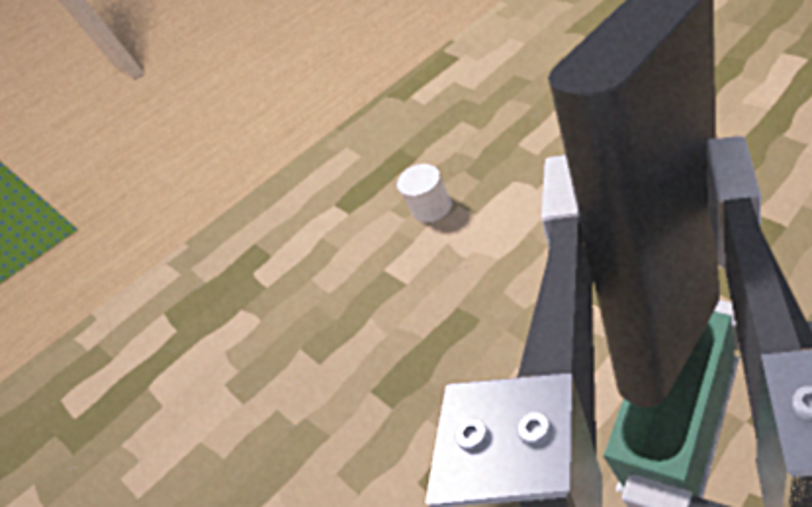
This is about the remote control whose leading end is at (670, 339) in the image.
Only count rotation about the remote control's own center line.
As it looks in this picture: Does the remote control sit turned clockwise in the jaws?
Yes
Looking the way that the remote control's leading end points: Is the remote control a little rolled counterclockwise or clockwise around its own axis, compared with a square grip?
Clockwise
